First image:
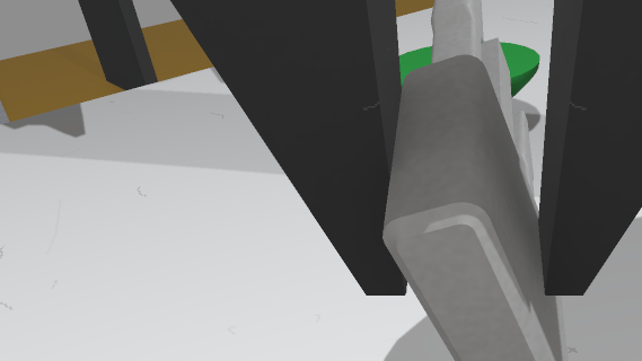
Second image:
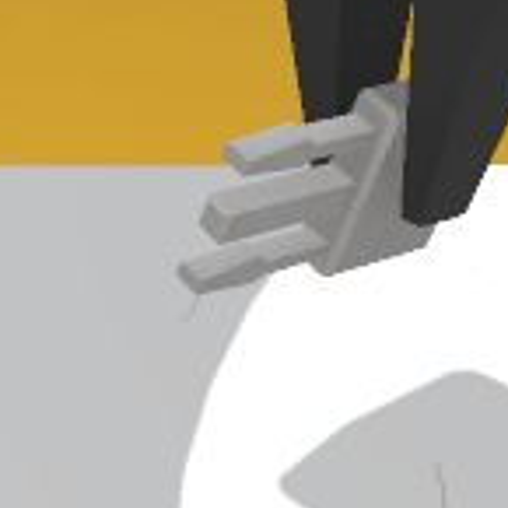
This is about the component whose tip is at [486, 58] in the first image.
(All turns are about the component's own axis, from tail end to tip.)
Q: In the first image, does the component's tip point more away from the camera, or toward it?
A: Away
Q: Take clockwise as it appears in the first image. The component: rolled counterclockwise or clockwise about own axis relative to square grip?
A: Counterclockwise
